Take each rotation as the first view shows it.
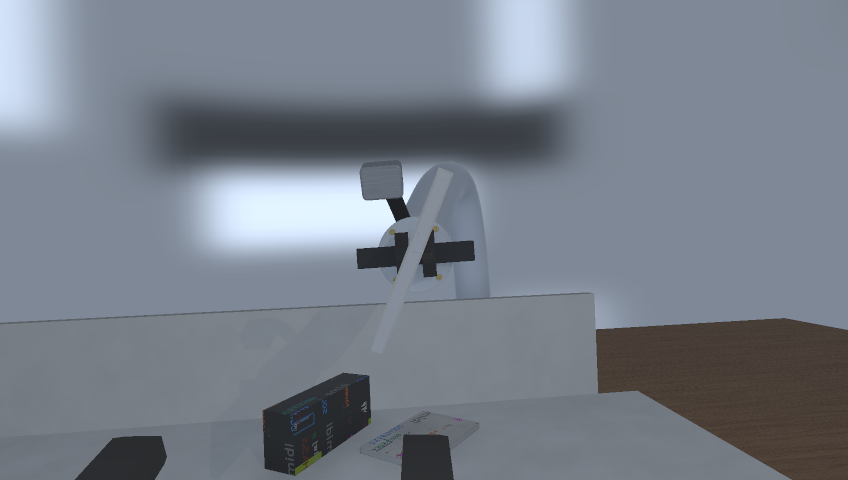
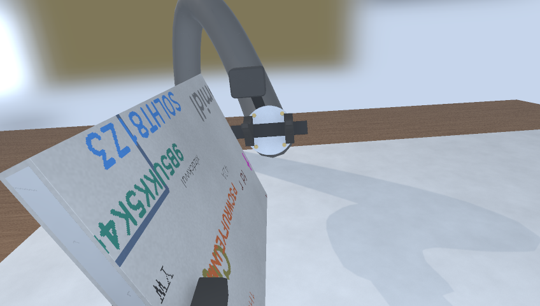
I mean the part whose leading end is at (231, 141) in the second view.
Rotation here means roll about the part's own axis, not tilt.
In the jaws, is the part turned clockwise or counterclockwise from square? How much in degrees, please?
Clockwise, 25 degrees
